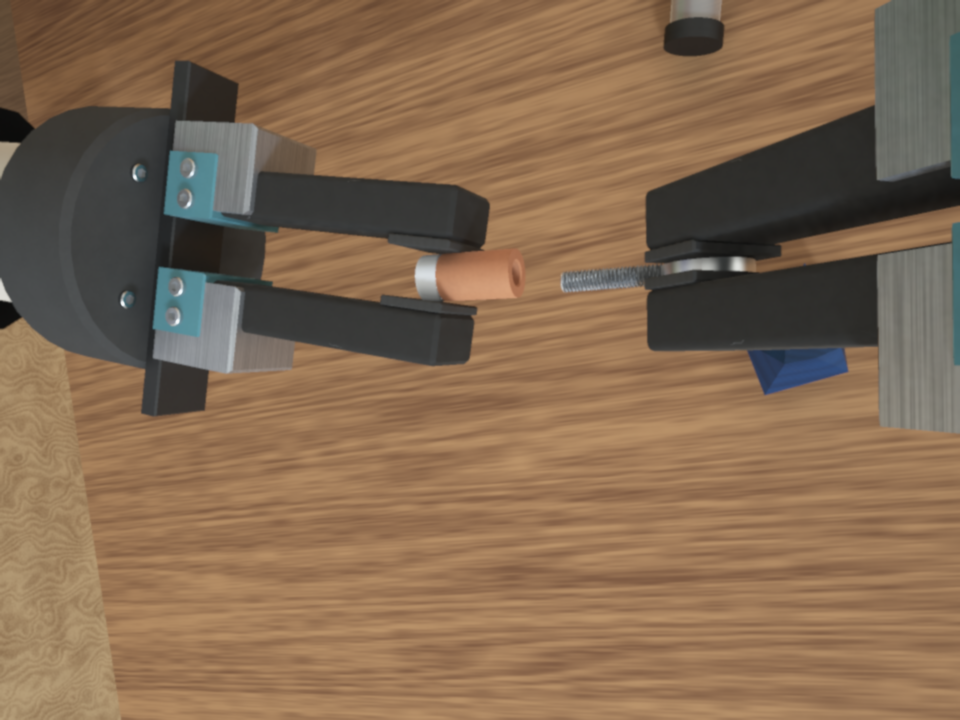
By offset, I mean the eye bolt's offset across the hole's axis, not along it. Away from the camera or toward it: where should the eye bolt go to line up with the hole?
Away from it

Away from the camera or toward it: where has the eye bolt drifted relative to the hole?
Toward it

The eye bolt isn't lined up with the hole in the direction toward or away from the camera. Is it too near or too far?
Too near

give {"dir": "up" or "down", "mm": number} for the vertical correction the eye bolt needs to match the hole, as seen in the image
{"dir": "up", "mm": 2.6}

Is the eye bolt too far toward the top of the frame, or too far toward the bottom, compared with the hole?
Too far toward the bottom
